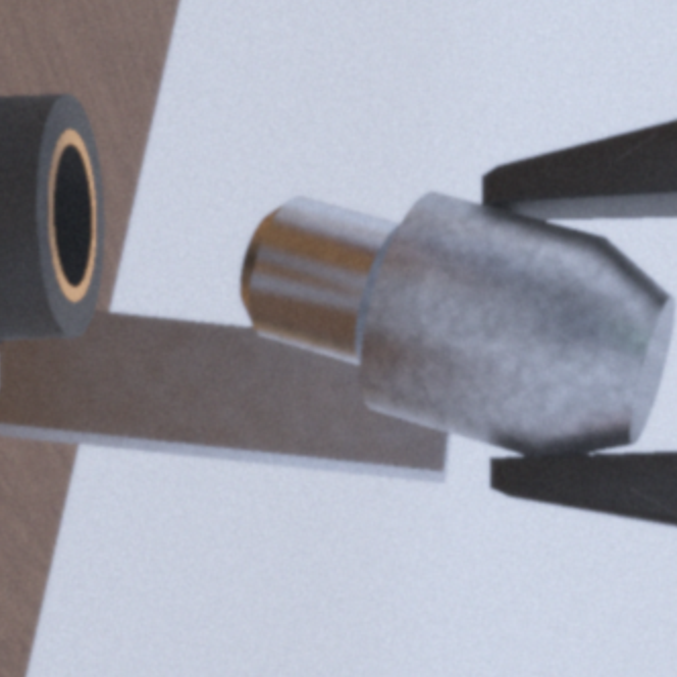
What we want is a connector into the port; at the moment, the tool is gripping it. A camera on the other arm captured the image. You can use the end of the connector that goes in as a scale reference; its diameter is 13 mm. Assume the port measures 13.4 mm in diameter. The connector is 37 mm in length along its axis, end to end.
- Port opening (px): (73, 215)
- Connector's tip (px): (262, 260)
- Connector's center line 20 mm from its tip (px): (469, 318)
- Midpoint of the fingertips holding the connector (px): (487, 334)
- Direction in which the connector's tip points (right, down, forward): [-0.94, -0.24, 0.26]
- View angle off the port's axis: 75°
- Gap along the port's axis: 18.1 mm
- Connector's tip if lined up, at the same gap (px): (267, 208)
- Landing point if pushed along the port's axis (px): (63, 267)
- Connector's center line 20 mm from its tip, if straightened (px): (484, 252)
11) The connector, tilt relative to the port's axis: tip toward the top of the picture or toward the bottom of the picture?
Up
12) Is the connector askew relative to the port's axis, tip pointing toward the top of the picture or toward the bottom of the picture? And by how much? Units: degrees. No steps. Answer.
16° up
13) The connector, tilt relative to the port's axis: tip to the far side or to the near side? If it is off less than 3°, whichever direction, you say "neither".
Far side
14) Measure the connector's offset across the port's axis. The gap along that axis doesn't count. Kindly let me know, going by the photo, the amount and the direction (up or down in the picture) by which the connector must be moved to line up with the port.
Up, 4.7 mm
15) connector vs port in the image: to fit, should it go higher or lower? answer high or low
high
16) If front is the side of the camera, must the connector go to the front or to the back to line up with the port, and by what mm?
To the back, 3.6 mm.
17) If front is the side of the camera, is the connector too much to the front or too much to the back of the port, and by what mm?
Too much to the front, 3.6 mm.
